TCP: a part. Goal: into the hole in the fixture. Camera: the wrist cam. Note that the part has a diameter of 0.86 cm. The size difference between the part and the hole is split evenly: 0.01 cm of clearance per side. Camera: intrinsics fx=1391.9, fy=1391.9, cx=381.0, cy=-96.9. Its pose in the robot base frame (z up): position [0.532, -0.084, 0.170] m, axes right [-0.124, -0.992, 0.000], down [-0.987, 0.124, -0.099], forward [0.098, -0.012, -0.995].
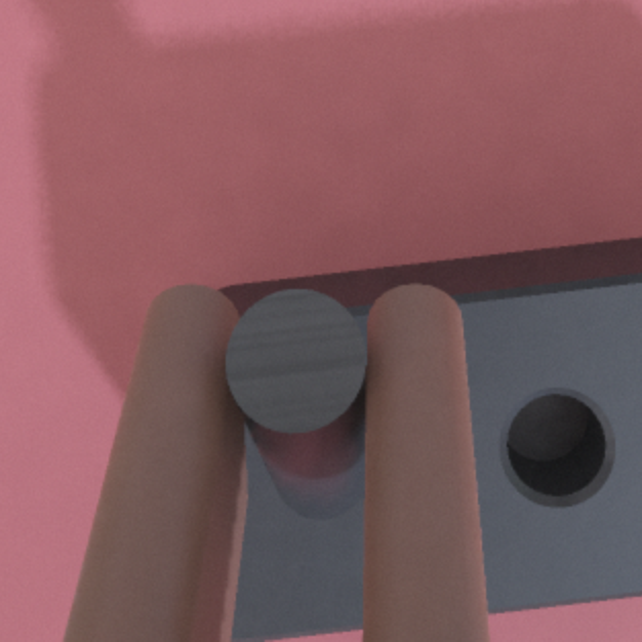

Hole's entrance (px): (557,447)
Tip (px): (321,466)
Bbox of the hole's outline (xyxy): [507, 396, 607, 498]
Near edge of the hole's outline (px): (549,396)
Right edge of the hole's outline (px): (606,440)
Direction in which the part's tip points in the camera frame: [0.00, 0.50, 0.86]
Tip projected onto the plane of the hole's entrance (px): (322,460)
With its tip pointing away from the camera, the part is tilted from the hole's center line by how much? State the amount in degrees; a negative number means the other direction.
+24.3
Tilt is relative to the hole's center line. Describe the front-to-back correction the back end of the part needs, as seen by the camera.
Leaning away from the camera
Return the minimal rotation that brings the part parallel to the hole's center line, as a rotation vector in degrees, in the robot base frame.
[-3, -24, 0]
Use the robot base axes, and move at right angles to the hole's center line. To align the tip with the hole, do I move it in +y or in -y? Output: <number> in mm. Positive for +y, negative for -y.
-21.0
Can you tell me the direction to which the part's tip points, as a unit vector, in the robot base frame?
[-0.41, 0.05, -0.91]
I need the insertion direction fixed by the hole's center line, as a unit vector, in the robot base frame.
[0.00, 0.00, -1.00]
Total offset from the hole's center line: 21.0 mm
